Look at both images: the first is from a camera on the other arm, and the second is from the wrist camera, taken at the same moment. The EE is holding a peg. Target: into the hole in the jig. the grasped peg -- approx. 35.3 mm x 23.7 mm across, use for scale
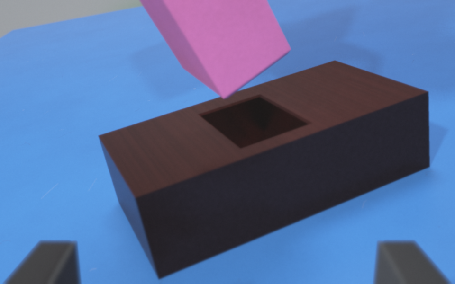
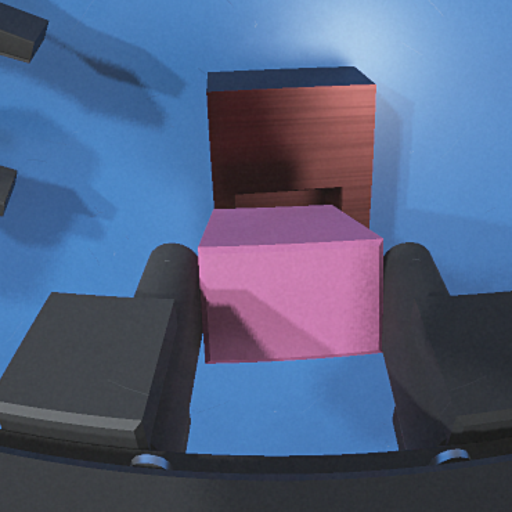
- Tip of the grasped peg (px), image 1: (234, 62)
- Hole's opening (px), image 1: (251, 118)
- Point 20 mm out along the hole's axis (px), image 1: (241, 62)
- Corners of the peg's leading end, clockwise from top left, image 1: (188, 69), (239, 32), (287, 54), (227, 98)
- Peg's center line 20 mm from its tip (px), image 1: (202, 7)
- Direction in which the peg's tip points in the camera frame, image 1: [0.46, 0.72, 0.52]
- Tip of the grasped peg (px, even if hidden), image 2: (273, 245)
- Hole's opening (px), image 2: (288, 223)
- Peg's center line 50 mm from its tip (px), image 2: (288, 289)
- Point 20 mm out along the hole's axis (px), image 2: (297, 254)
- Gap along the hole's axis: 23.0 mm
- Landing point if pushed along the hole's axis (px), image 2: (266, 211)
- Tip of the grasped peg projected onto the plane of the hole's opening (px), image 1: (246, 130)
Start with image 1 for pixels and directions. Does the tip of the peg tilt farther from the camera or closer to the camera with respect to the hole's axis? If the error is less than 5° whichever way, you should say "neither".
Farther
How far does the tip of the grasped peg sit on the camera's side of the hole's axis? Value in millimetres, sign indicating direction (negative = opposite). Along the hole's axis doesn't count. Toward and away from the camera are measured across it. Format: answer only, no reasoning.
9.0
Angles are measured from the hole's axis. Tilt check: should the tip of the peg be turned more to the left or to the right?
left
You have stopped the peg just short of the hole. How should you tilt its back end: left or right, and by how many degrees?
Right, 18°
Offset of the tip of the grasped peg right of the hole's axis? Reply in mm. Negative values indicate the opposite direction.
-2.4
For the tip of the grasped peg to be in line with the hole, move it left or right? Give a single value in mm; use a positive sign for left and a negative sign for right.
-2.4
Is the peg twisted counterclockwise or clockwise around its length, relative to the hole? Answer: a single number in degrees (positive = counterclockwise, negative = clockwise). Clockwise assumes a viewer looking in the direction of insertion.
-1
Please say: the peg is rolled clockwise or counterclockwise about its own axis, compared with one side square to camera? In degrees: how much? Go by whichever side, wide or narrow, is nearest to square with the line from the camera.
Counterclockwise, 13°
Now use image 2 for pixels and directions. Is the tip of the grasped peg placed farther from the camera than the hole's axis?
No
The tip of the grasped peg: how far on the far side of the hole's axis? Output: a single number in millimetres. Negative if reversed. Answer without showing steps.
-6.9
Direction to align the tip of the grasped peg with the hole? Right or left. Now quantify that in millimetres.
Right, 6.3 mm
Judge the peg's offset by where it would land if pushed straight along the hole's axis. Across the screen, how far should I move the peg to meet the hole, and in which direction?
6.3 mm to the right
